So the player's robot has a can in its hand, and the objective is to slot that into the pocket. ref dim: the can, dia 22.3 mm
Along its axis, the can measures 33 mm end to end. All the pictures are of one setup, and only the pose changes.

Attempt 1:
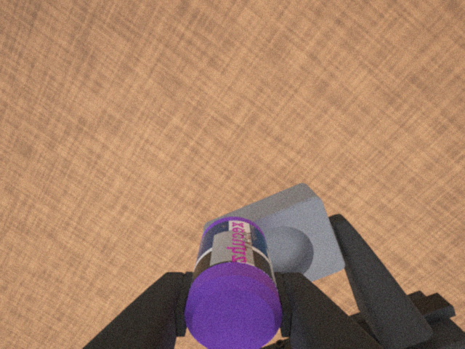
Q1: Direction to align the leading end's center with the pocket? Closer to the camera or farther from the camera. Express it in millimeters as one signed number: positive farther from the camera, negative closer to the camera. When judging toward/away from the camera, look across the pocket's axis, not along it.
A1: +10.6
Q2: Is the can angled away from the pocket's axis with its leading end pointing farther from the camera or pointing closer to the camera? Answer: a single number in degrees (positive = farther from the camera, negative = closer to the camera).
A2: 0
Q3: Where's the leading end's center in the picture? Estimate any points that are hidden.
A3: [233, 243]
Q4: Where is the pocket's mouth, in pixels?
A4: [281, 256]

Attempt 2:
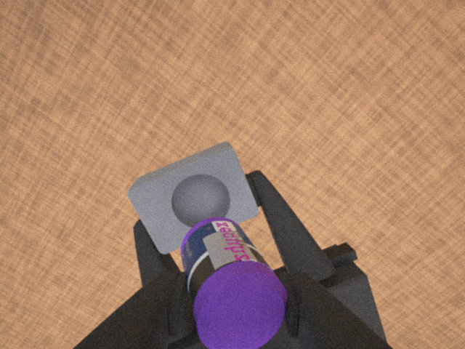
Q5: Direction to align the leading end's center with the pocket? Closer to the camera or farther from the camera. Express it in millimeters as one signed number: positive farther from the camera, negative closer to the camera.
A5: -7.2
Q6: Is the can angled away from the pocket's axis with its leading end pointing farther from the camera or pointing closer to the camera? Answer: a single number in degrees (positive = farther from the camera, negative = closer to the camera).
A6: 0
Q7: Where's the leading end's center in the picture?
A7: [212, 244]
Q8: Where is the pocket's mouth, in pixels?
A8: [201, 202]

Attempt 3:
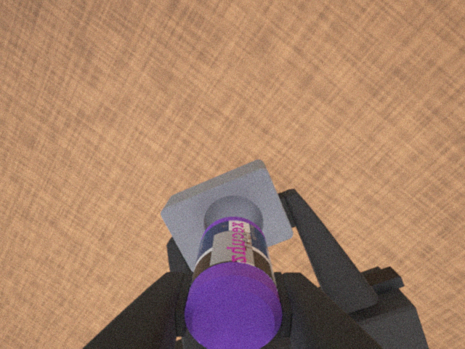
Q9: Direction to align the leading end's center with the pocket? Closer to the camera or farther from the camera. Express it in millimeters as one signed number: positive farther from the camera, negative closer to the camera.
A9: 0.0
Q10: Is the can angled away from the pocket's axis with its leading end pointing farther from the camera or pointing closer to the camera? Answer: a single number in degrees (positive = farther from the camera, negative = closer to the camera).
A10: 0
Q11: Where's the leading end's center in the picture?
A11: [233, 243]
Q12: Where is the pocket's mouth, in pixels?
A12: [233, 223]

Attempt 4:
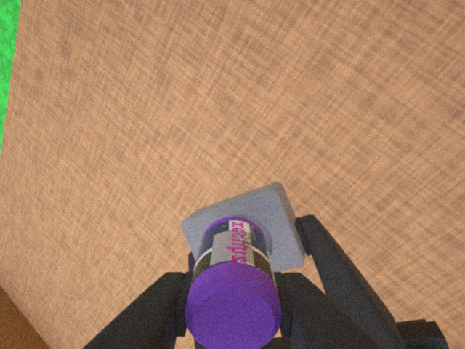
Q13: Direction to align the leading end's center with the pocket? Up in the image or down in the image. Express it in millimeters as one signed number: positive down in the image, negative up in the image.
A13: +7.6
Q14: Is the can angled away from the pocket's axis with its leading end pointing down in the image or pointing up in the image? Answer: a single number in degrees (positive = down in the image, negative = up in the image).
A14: -4
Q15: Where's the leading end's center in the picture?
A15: [233, 243]
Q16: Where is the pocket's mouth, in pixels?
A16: [243, 242]

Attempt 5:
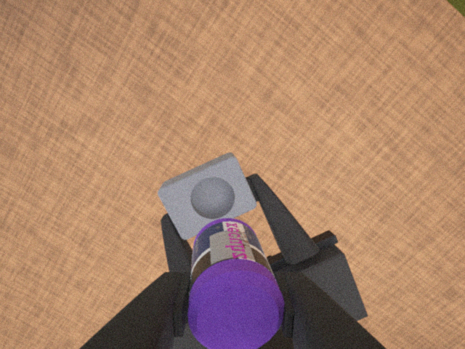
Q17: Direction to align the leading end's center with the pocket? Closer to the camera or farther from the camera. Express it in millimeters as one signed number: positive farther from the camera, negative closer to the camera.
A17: +0.1
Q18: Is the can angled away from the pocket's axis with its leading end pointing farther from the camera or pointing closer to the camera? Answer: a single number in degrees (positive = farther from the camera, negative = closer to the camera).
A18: 0
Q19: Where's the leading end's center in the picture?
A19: [225, 245]
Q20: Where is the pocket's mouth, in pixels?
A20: [212, 198]

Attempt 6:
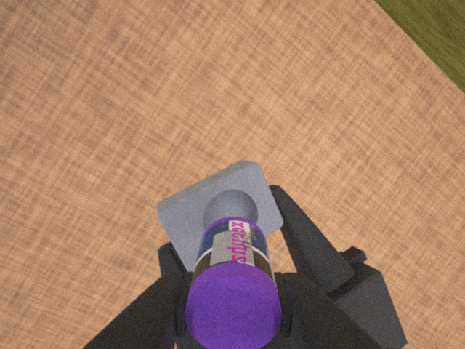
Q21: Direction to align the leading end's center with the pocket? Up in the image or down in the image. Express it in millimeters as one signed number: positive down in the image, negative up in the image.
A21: -3.5
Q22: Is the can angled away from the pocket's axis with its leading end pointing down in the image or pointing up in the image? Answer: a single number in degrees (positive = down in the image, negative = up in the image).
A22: -9
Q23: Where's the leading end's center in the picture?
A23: [233, 243]
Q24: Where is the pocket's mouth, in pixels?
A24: [231, 218]
